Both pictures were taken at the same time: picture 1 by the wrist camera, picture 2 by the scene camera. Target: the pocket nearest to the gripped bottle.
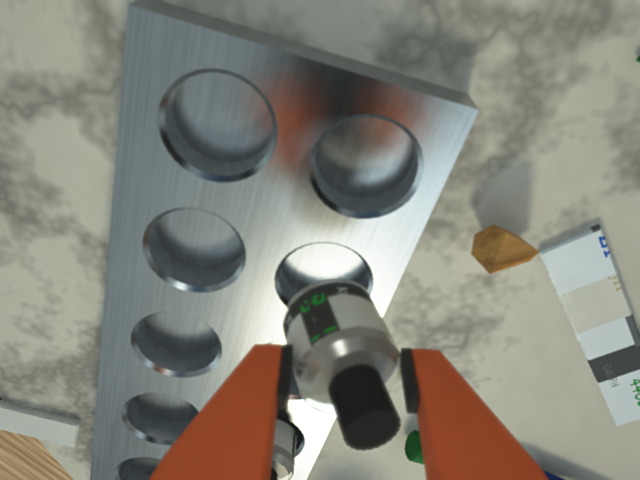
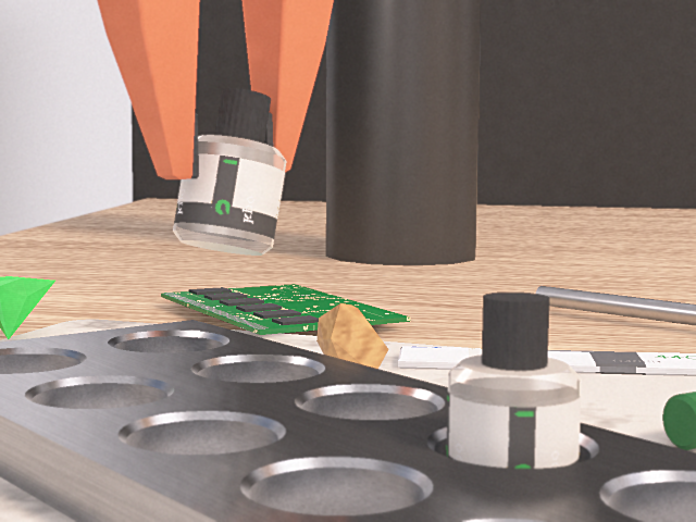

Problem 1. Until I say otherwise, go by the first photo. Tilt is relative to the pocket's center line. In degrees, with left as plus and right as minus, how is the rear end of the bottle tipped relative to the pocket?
-15°
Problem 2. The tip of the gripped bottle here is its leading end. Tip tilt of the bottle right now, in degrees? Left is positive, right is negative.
+15°
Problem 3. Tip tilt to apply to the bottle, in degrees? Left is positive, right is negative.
-15°
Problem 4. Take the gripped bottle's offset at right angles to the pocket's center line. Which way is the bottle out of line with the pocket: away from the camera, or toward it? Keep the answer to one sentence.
It is out of line toward the camera.
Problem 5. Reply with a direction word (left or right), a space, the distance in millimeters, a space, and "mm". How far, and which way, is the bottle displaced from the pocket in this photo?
right 1 mm
